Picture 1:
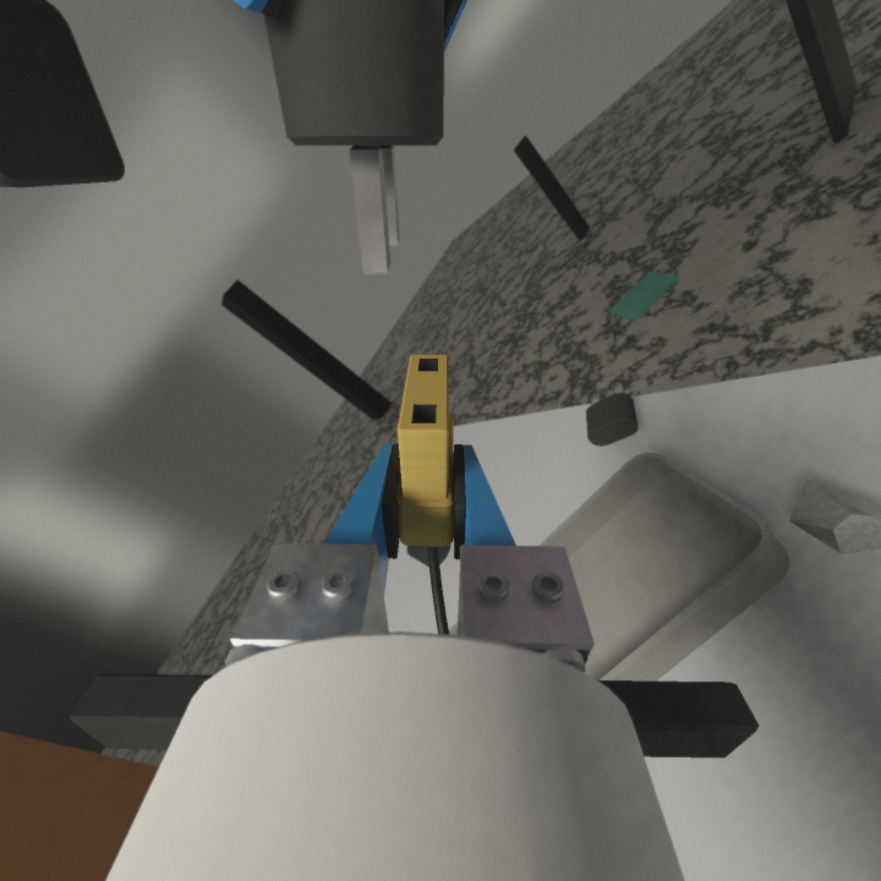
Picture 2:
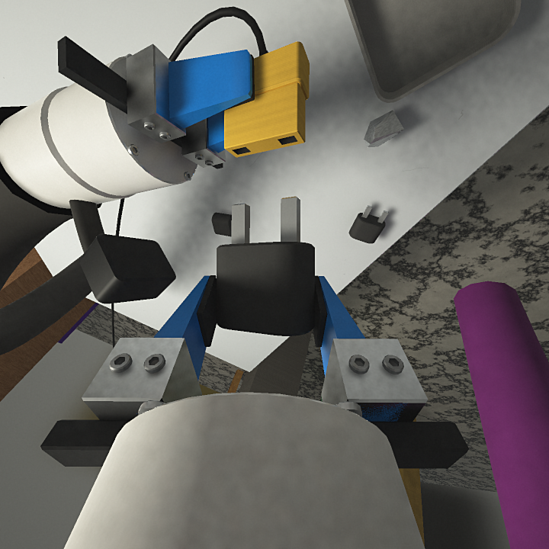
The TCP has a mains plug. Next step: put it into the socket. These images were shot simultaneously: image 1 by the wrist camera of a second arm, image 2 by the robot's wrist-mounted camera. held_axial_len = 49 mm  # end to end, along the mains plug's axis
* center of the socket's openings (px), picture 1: (426, 386)
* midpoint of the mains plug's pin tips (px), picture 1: (384, 256)
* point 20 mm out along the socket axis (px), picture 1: (424, 295)
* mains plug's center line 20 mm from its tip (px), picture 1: (373, 124)
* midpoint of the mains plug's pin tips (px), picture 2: (264, 201)
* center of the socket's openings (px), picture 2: (263, 145)
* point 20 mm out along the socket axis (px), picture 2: (263, 193)
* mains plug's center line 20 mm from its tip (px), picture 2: (264, 252)
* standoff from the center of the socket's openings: 26.2 mm
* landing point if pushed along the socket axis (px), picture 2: (264, 134)
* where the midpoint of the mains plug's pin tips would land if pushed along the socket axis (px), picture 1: (393, 377)
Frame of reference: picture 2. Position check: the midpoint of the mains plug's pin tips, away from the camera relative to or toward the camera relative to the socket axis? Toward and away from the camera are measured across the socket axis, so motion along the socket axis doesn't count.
toward
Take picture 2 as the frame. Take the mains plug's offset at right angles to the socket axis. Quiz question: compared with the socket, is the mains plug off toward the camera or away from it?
Toward it
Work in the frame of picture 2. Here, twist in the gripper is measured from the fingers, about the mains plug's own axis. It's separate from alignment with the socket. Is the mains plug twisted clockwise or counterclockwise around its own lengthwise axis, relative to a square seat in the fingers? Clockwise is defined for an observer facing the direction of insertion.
counterclockwise
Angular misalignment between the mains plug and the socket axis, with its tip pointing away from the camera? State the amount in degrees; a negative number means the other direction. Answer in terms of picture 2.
0
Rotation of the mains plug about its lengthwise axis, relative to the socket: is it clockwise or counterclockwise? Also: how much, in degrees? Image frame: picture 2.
1 deg counterclockwise
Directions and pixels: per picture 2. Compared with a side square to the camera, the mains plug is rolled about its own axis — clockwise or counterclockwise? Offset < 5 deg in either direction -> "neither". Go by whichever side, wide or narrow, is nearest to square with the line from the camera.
counterclockwise
